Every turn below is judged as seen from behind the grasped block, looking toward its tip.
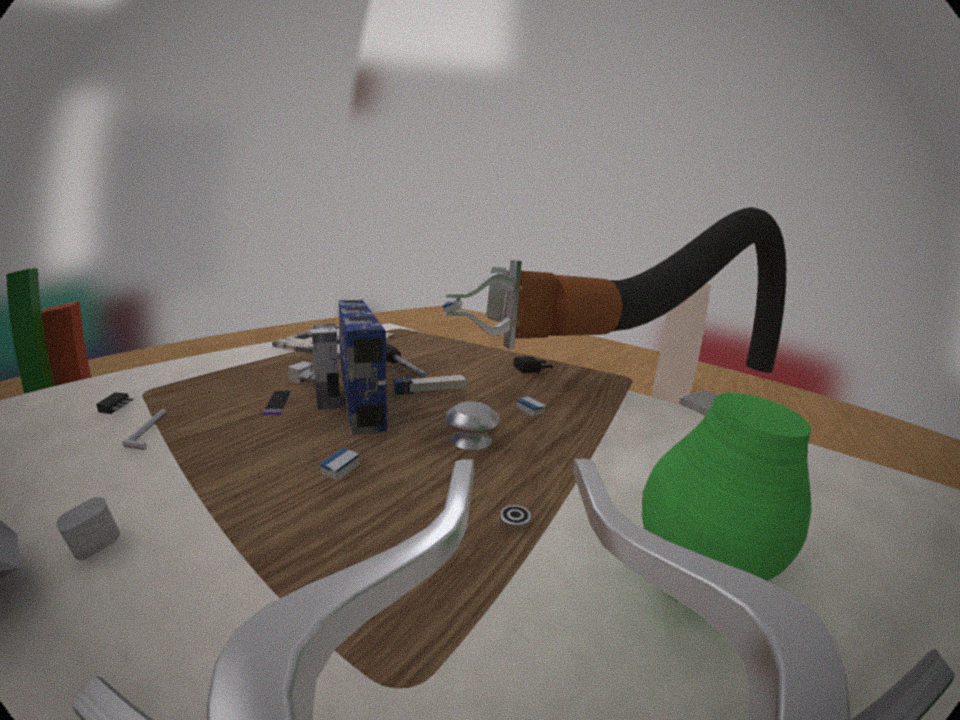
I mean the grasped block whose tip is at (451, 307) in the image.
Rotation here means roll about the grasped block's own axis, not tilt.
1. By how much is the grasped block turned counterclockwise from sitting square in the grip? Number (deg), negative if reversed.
-28
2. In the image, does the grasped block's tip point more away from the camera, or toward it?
toward
